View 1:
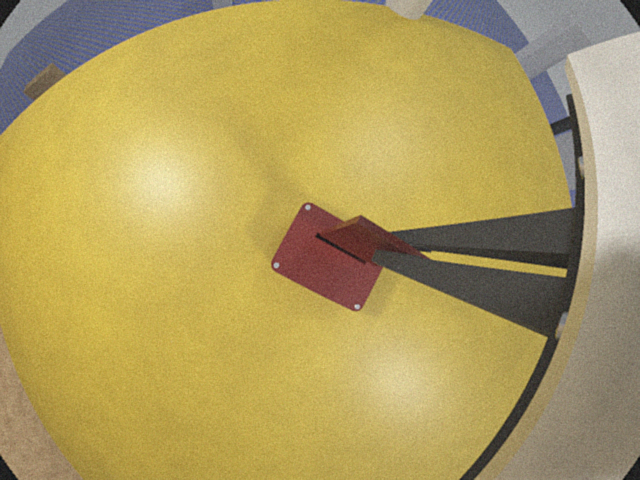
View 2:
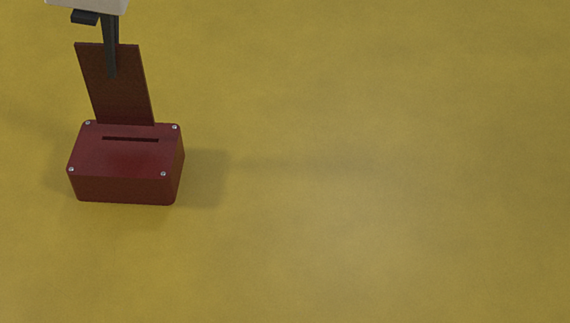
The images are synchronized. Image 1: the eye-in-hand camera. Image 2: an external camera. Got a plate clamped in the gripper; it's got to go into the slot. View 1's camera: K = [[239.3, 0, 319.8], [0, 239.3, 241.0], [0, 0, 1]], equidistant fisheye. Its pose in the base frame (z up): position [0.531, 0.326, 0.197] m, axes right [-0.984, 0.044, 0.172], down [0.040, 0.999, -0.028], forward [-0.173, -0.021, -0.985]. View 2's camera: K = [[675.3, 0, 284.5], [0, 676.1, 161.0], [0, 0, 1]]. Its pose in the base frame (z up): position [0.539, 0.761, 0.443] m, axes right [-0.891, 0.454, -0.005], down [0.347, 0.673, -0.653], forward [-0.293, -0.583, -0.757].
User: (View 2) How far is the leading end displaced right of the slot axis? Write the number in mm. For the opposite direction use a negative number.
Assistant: 0.2

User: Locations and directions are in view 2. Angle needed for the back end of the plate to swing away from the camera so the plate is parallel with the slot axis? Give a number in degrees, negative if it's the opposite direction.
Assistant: -0.4
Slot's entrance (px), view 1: x=341, y=248
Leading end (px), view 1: x=348, y=248
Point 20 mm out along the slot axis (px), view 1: x=348, y=248
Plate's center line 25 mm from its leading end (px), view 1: x=359, y=248
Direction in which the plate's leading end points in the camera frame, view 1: [-0.18, 0.03, 0.98]
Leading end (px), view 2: x=126, y=123
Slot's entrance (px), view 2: x=130, y=139
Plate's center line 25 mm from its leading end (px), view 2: x=121, y=103
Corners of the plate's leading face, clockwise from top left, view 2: x=98, y=120, x=155, y=123, x=154, y=126, x=97, y=123
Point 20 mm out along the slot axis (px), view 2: x=126, y=123
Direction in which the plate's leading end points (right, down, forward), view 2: [0.00, 0.66, 0.75]
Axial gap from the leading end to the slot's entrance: 19.8 mm
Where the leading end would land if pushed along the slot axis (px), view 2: x=130, y=138
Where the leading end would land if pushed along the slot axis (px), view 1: x=342, y=248
